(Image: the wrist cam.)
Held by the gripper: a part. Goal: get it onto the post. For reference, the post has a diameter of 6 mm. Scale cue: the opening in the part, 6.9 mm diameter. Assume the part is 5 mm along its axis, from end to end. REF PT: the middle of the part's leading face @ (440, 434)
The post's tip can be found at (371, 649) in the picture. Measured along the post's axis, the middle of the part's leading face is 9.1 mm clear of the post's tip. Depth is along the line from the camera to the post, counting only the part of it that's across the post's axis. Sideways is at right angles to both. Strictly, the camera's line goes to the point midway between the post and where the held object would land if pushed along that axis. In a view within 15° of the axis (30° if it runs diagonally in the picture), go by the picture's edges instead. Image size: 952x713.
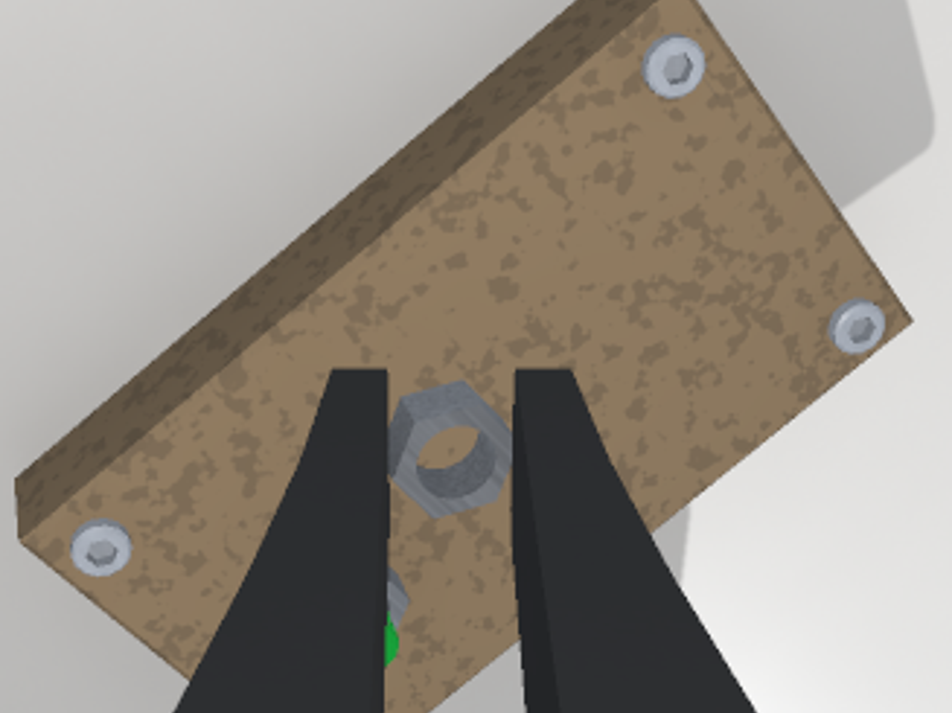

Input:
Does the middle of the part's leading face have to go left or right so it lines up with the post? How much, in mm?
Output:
14.0 mm left

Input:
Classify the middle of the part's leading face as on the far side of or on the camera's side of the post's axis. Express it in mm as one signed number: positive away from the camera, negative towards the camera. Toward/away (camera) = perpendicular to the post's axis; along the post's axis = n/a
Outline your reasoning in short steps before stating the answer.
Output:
Leading end at (440, 434), post at (371, 649)
Gap along the axis ≈ 9.1 mm
Pushed straight on, it lands at (414, 387)
Its miss has a component of 219.0 px towards the camera
Scale that way ≈ 8.78 px/mm
Offset = 219.0 / 8.78 = 24.9 mm
Answer: -24.9

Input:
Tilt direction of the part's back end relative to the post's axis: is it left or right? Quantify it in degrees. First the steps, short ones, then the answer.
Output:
Leading end at (440, 434)
10 mm back along its center line: (472, 492)
If it were straight, that would be at (473, 491)
The difference has a component of 0.4 px left
At about 12.41 px/mm, that's 0.4 / 12.41 = 0.0 mm
Its back end leans asin(0.0 / 10) = 0° that way
Answer: 0 degrees

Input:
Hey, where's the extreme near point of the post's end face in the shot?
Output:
(360, 628)

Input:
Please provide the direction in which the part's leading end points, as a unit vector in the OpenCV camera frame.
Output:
[-0.25, -0.44, 0.86]
